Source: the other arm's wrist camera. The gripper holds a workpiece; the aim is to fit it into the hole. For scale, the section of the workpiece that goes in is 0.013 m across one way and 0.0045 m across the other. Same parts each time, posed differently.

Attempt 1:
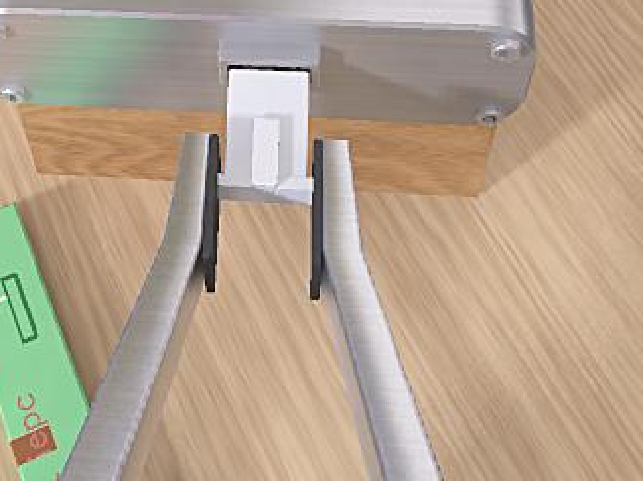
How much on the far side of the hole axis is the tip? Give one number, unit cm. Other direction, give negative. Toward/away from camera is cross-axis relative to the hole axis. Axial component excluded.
0.00
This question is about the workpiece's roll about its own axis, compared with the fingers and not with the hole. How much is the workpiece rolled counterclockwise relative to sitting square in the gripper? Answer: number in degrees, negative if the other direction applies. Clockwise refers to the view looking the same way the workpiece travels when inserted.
0.0
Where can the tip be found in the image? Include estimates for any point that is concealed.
[268, 76]
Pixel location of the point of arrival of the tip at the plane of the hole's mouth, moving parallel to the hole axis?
[268, 74]
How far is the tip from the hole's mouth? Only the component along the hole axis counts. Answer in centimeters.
0.04 cm

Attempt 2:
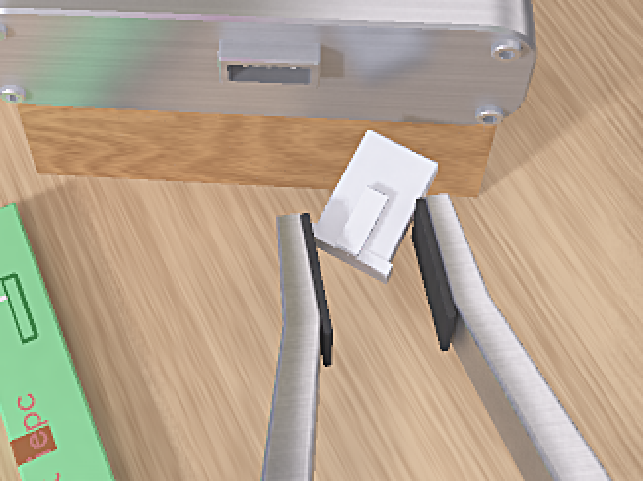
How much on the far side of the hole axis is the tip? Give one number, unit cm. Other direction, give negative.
1.69
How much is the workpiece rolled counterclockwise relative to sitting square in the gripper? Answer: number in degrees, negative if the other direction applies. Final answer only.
3.3
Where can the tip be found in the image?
[402, 150]
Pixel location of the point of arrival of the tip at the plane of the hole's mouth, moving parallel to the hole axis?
[401, 128]
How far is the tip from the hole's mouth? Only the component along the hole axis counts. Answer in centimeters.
0.42 cm

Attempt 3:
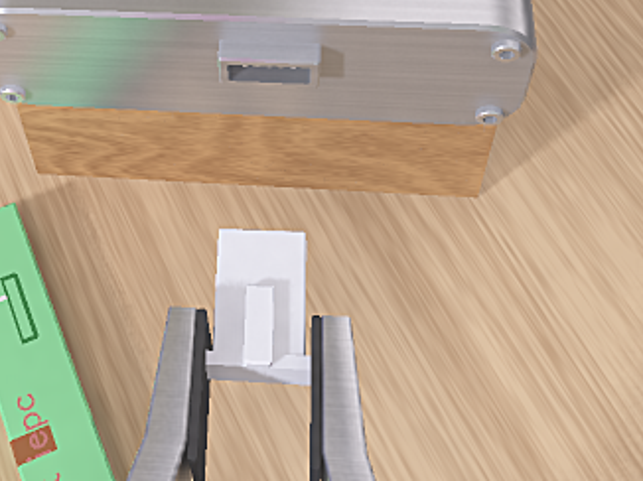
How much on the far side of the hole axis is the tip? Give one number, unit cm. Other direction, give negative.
-0.16
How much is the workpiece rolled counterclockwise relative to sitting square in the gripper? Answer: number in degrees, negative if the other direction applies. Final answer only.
0.0
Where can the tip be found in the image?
[262, 236]
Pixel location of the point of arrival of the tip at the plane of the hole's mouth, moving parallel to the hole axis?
[268, 69]
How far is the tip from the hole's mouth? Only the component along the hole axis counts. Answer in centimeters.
2.93 cm

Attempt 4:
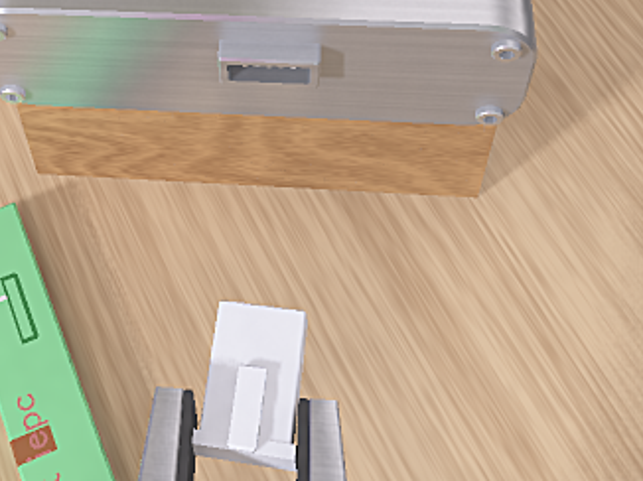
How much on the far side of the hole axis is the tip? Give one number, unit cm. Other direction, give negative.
0.41
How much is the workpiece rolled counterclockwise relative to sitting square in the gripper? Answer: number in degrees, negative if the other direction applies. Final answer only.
4.3
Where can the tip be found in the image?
[263, 310]
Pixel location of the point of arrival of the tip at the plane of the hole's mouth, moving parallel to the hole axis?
[271, 87]
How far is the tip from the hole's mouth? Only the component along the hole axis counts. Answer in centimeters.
3.86 cm

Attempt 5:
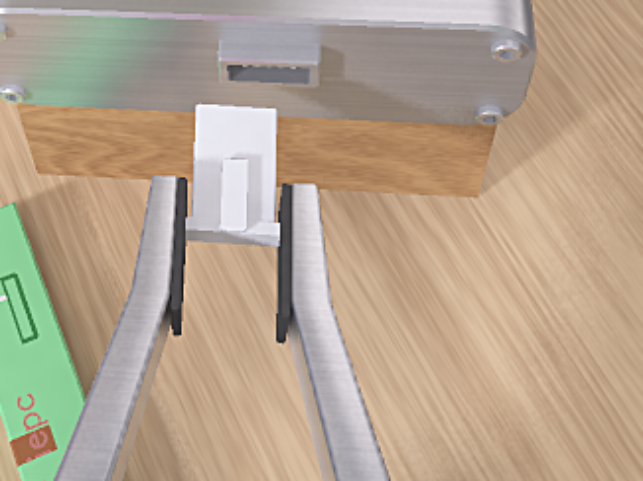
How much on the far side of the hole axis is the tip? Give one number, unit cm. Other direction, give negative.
0.07
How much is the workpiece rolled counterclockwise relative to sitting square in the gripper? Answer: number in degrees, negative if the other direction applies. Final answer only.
-1.0
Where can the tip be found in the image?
[236, 111]
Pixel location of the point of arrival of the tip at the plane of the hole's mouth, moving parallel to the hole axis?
[238, 74]
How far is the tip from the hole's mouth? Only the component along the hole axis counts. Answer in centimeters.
0.69 cm

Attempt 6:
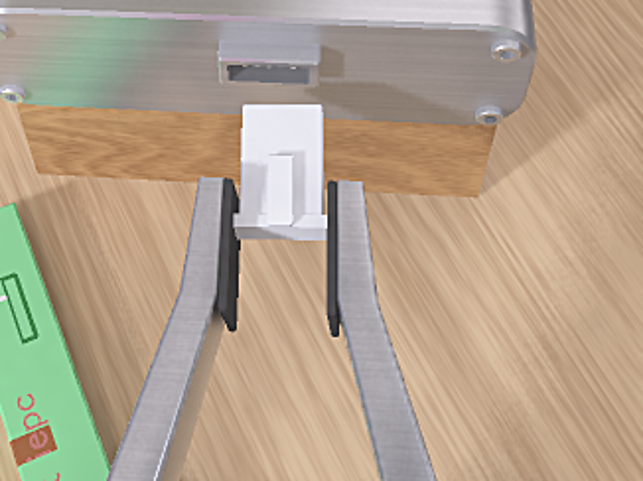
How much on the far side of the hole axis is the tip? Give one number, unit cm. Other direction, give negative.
0.34
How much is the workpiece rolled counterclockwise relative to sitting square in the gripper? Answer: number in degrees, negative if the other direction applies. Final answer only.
0.0
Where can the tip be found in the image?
[283, 110]
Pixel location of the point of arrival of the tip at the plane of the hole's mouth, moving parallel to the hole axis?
[283, 85]
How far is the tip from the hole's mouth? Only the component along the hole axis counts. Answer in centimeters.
0.47 cm

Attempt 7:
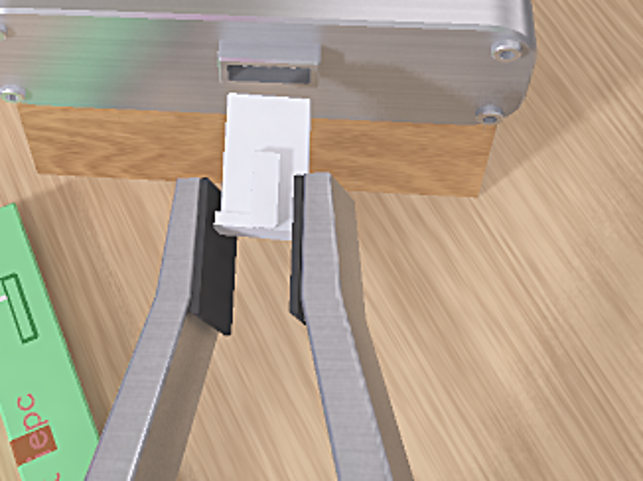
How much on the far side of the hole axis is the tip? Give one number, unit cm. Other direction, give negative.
-0.55
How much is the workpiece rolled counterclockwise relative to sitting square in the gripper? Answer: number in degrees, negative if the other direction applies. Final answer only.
-20.7
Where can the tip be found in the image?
[269, 100]
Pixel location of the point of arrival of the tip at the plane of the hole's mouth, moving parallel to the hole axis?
[270, 57]
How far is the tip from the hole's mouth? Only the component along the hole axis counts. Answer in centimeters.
0.80 cm

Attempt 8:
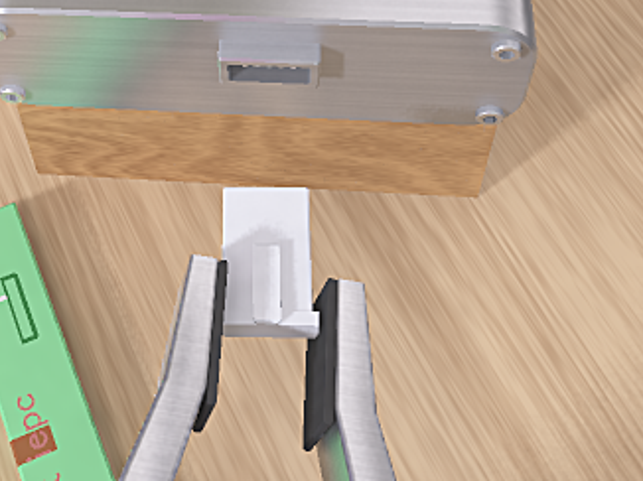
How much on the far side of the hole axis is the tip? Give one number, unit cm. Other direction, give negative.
-0.24
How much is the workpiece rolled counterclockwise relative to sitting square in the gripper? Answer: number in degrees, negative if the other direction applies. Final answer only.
12.2
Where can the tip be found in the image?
[265, 193]
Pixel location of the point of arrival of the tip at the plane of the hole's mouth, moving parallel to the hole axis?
[270, 66]
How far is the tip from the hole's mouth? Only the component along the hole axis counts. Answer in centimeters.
2.26 cm
